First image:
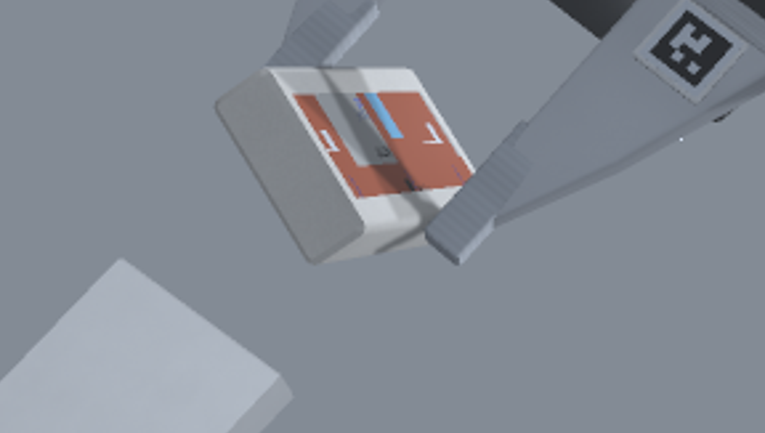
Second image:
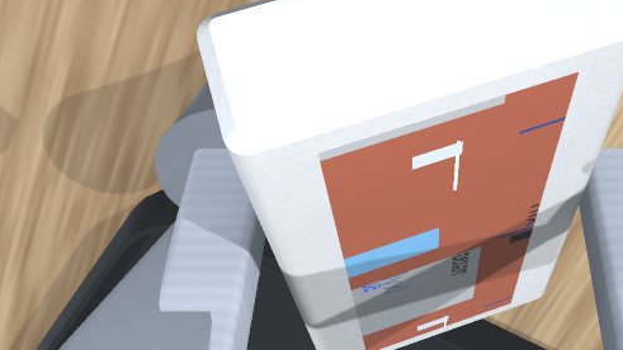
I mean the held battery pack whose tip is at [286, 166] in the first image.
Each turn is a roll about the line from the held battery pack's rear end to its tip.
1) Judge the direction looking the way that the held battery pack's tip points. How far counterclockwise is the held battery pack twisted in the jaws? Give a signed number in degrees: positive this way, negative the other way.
+19

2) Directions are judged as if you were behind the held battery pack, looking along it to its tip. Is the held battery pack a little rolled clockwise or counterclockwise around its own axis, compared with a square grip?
Counterclockwise

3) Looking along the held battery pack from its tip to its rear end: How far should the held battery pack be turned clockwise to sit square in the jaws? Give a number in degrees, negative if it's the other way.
-19
